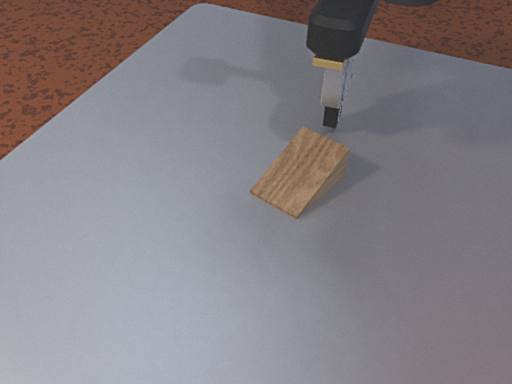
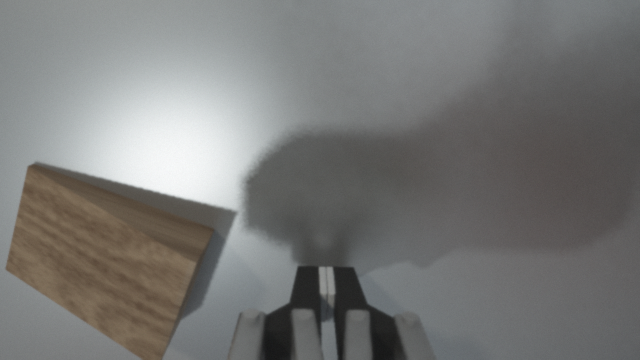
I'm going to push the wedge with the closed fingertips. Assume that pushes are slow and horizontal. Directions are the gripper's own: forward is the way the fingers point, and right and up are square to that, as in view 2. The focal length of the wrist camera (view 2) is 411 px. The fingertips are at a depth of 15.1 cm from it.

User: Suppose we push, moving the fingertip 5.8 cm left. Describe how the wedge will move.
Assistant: It slides along with almost no turn.
